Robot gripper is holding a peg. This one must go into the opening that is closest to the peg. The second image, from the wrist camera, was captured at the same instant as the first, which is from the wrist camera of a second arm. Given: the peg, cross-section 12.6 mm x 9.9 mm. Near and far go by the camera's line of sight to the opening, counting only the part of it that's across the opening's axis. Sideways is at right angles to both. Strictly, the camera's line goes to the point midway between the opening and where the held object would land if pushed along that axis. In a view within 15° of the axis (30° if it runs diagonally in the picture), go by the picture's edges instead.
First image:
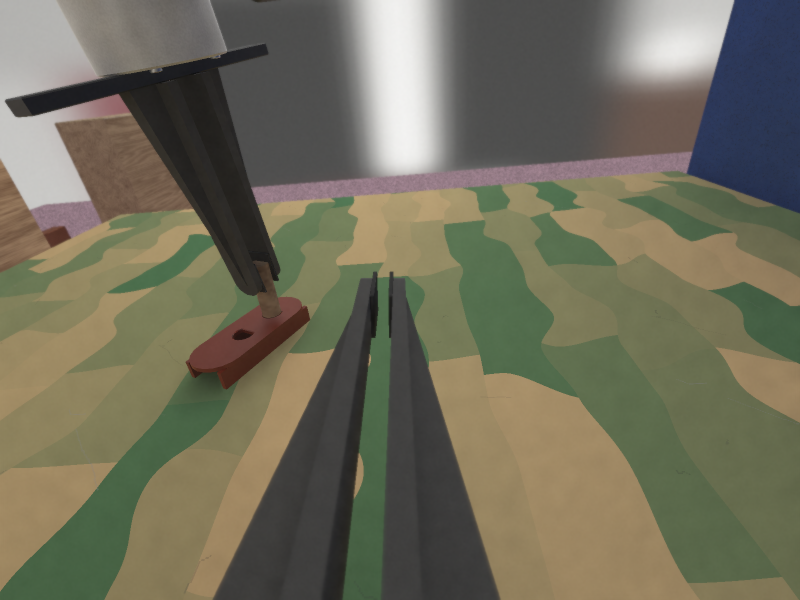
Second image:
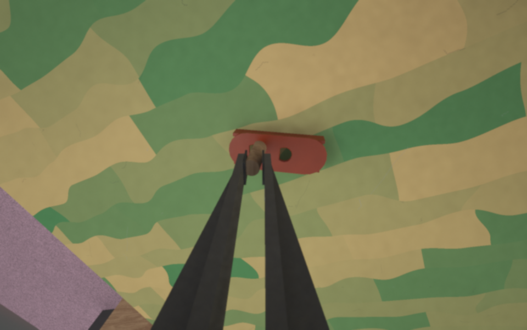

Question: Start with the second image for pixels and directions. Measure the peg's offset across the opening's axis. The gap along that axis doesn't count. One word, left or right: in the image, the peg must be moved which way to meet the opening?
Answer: left

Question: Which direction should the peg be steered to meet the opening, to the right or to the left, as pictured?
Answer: It should be steered to the left.

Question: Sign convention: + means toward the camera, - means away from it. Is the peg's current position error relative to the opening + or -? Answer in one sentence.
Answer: The error is +.

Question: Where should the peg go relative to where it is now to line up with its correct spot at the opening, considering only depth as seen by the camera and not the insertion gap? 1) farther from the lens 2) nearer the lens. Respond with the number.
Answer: 1
